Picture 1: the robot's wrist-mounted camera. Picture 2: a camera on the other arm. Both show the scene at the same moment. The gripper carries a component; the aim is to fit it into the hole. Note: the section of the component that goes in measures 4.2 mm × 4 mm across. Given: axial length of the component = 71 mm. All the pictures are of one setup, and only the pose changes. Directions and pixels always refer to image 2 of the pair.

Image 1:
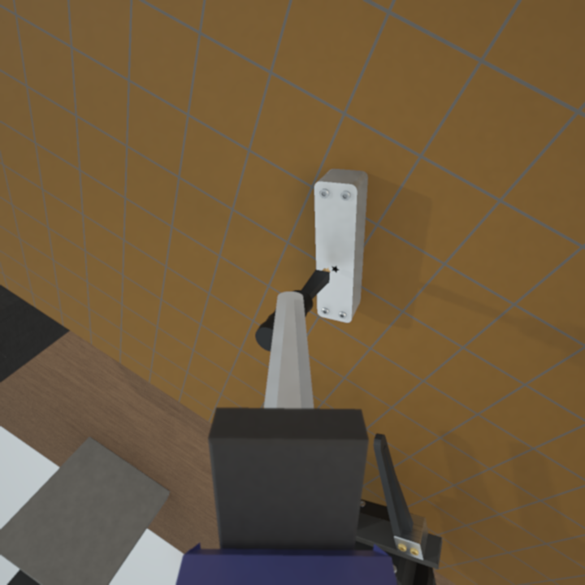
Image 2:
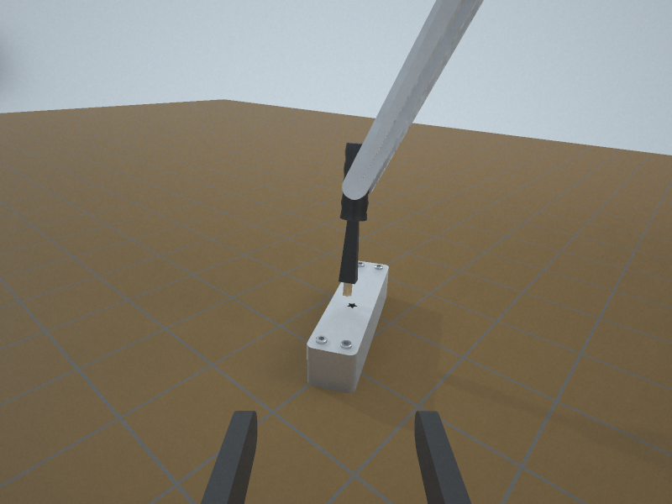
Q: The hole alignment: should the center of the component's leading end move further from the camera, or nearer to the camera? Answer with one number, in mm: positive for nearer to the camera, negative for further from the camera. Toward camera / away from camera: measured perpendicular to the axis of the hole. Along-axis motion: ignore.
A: 1.9

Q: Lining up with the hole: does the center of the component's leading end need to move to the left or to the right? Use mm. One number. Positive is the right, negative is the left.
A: 2.7

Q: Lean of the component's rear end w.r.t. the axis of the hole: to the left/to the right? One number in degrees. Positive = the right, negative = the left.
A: 2

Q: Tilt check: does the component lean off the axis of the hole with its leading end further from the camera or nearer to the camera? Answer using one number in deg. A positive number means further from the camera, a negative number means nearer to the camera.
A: -8
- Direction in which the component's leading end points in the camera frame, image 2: [-0.07, 0.96, 0.29]

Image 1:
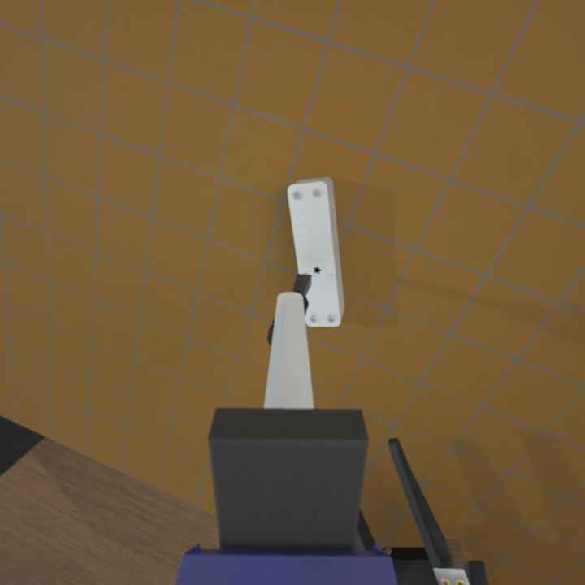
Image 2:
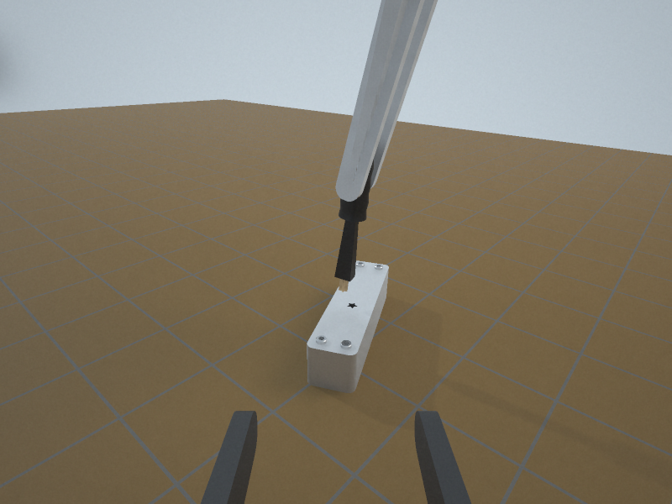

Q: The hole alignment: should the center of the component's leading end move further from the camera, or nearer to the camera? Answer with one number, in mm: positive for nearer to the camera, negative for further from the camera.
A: 1.4

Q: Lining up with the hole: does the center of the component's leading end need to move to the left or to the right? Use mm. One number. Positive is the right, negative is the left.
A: 4.6

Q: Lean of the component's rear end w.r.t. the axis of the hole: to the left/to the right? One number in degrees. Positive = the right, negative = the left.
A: 5

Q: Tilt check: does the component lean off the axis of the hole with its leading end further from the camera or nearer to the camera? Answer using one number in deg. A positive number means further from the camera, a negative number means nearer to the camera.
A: 1
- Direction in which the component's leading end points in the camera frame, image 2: [-0.10, 0.89, 0.44]

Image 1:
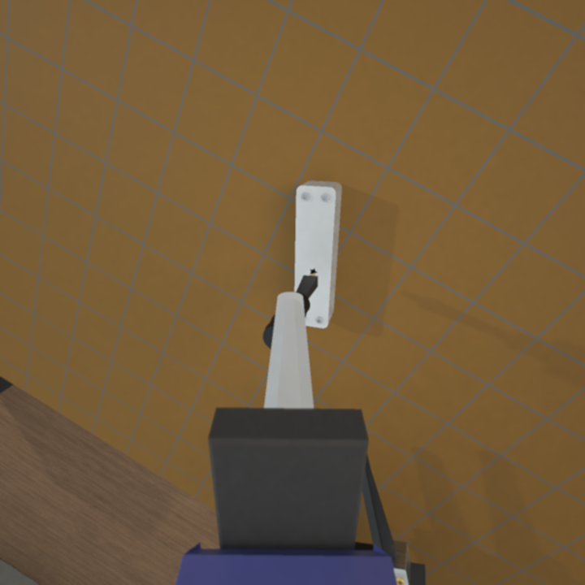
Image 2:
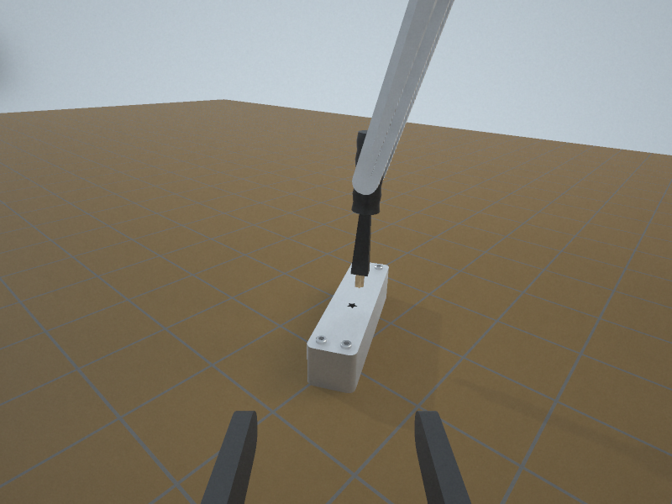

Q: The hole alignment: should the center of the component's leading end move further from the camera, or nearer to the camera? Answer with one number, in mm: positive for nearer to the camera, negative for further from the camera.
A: 1.1

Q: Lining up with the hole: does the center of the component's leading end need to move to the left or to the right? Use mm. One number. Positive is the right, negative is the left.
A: -2.7

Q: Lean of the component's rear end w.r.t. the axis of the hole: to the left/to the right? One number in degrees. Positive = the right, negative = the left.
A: 2

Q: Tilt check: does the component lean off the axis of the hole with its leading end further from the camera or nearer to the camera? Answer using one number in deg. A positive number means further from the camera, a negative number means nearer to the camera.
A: -1
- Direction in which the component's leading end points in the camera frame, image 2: [-0.05, 0.91, 0.41]

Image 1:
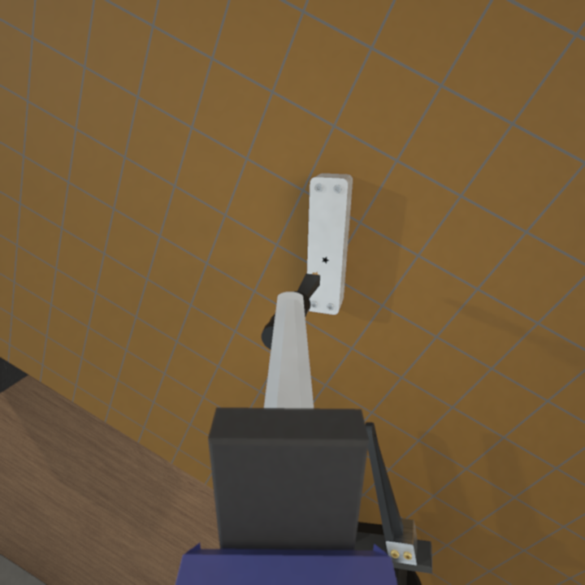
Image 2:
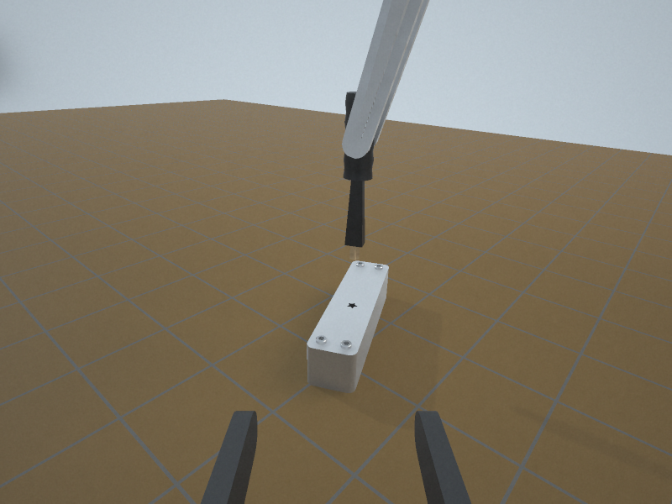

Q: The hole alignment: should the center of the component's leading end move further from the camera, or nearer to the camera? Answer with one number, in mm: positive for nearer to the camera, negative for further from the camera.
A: 0.0

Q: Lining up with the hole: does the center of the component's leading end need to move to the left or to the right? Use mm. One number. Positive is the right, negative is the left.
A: 0.0

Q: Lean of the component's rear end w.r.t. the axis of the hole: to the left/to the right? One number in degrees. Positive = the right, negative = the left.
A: 0

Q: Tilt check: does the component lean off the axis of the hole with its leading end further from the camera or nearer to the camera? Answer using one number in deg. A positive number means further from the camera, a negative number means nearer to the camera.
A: 0
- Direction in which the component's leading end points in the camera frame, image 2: [-0.02, 0.91, 0.42]

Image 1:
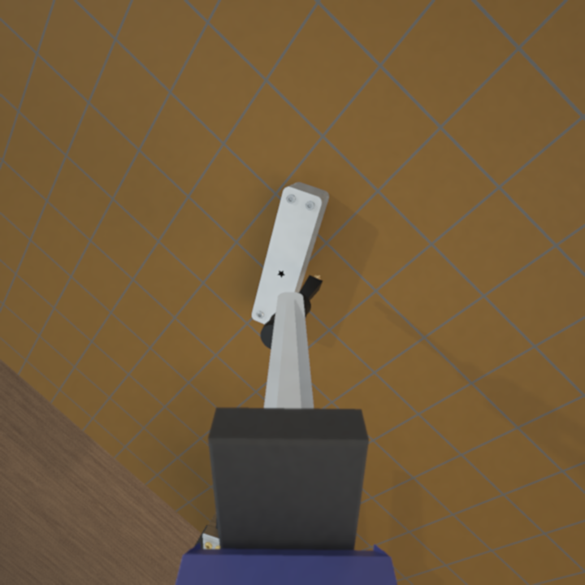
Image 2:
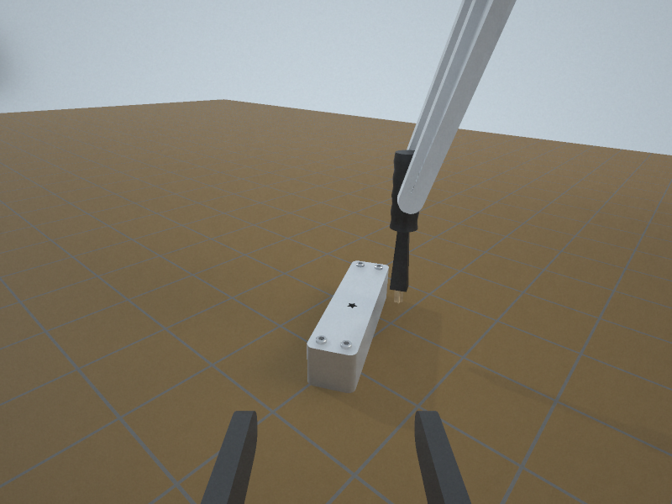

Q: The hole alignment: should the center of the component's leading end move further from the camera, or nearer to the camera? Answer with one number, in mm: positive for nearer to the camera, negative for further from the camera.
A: 3.4

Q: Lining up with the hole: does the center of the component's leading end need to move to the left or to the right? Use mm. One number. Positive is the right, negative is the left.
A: -21.7

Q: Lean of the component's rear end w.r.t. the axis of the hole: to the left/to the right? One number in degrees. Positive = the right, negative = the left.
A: -1

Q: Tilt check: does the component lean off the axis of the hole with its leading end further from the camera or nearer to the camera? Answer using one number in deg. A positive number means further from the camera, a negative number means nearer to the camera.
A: -1
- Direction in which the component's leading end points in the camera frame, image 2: [-0.01, 0.92, 0.40]
